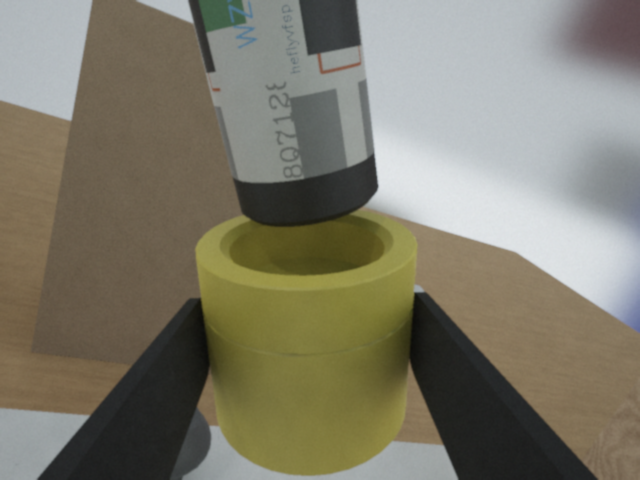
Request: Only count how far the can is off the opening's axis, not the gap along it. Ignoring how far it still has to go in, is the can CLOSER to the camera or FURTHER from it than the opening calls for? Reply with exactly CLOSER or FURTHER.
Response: FURTHER
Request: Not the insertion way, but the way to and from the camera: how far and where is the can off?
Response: 11.2 mm too far from the camera
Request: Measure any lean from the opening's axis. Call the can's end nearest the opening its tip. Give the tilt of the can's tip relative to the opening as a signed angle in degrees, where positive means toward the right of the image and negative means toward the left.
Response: +9°
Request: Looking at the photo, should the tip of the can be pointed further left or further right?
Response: It should be pointed further left.
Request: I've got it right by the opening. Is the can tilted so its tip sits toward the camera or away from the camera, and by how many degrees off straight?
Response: Tip away from the camera, 2°
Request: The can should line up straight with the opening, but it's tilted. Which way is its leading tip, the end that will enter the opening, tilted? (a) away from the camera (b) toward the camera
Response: a
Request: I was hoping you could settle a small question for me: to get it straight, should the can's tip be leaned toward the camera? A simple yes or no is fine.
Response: Yes
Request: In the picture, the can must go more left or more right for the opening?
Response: More left
